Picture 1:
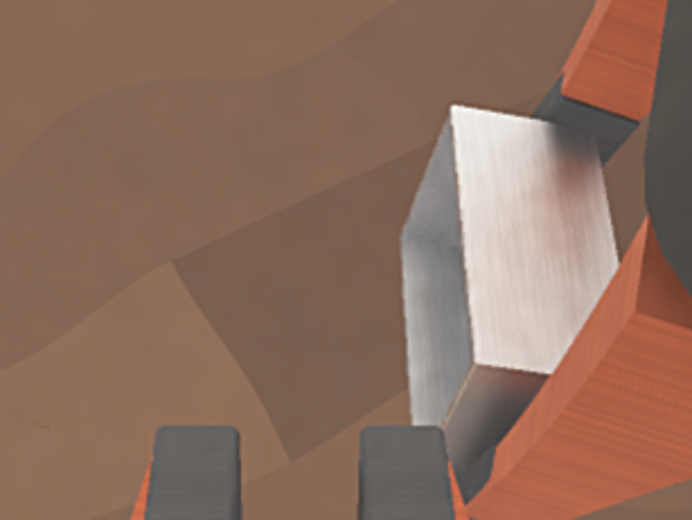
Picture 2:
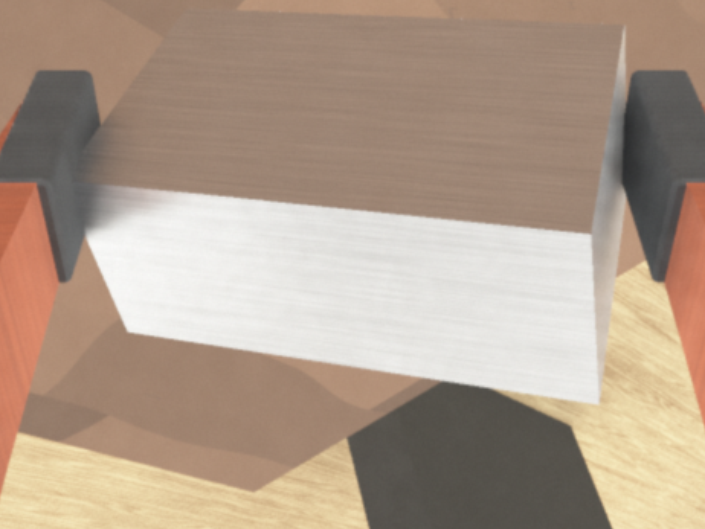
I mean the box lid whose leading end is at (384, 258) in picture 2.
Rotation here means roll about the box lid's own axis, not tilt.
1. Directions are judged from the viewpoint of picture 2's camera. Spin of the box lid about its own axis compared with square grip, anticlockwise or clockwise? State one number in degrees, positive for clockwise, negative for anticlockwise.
+17

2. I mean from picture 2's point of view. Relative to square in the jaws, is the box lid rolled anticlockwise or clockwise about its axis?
clockwise

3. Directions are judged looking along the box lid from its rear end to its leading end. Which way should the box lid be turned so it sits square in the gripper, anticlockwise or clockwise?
anticlockwise
